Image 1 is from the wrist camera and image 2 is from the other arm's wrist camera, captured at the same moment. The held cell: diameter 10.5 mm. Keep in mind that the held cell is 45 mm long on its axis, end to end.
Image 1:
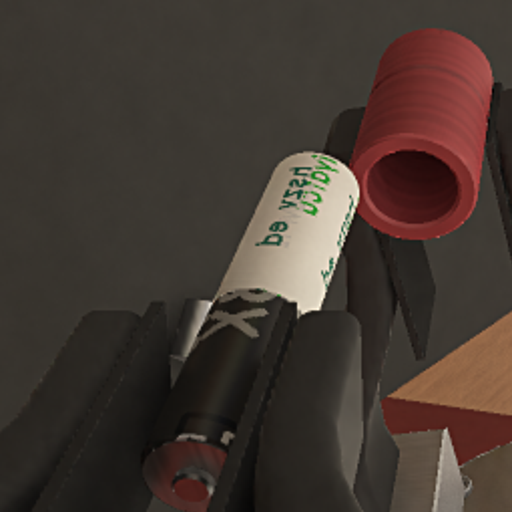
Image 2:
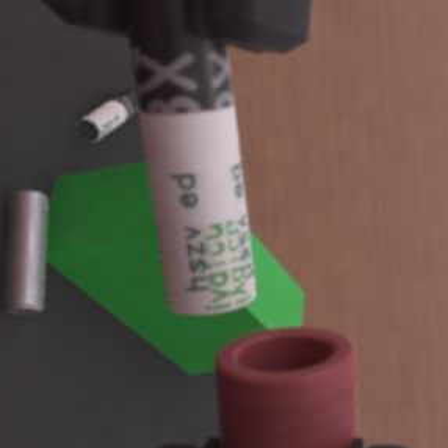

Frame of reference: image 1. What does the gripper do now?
Tilt the held cell's tail end 3° right, pivoting on its tip. Move the held cell 11.2 mm right. Then guide it straight in.
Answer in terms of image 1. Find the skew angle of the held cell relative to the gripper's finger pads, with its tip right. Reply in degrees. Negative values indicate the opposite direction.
6
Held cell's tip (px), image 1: (316, 186)
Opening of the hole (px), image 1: (411, 189)
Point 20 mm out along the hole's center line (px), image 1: (389, 297)
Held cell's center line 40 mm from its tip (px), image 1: (210, 444)
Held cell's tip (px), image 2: (212, 302)
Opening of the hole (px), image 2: (285, 350)
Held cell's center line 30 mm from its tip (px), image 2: (180, 58)
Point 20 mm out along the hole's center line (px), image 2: (277, 190)
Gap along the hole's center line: 4.2 mm
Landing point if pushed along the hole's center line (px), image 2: (214, 333)
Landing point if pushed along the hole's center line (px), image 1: (323, 166)
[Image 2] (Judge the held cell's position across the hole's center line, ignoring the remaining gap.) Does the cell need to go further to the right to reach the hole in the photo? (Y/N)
Y
